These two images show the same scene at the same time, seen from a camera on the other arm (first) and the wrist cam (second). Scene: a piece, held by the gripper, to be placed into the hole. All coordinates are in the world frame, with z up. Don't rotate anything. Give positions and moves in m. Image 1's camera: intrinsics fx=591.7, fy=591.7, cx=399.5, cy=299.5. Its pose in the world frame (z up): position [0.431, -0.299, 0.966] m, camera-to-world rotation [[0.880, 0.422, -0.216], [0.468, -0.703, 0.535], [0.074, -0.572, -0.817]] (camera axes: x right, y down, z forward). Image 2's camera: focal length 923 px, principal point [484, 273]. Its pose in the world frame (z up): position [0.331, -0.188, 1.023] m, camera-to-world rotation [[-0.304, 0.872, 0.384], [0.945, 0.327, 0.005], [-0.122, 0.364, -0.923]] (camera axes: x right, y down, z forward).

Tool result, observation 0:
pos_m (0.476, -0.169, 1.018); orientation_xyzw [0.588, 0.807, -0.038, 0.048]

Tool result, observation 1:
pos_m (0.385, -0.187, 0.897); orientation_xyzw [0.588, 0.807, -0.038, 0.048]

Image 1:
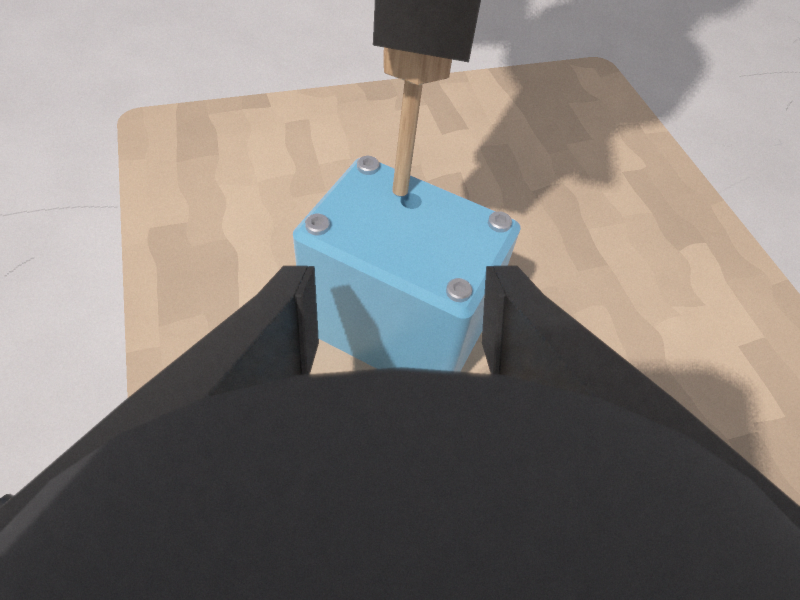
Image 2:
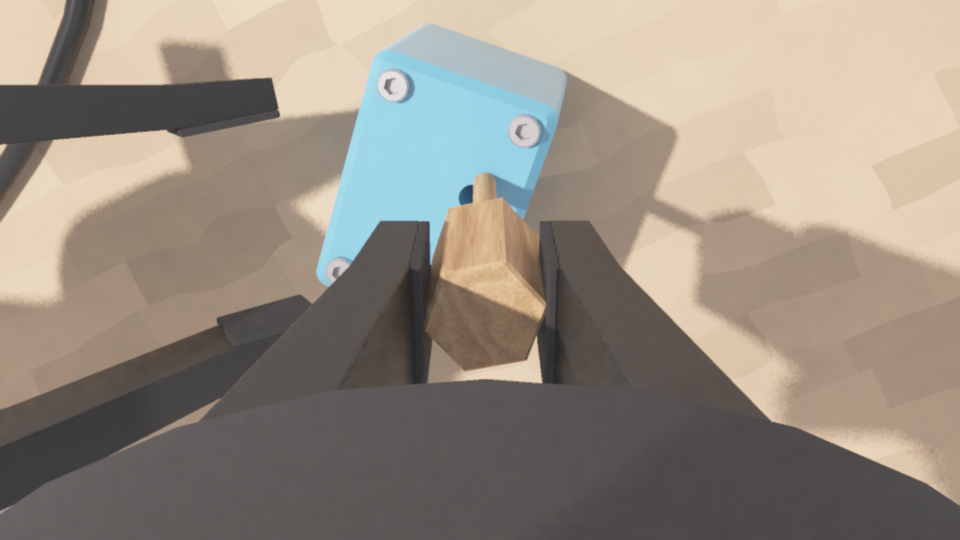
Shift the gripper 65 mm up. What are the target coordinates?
(0.385, -0.187, 0.962)
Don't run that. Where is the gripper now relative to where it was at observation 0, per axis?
(-0.091, -0.018, -0.121)
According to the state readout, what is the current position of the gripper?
(0.385, -0.187, 0.897)
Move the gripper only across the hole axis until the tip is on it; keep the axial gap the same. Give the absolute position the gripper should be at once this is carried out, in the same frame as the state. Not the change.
(0.389, -0.188, 0.897)
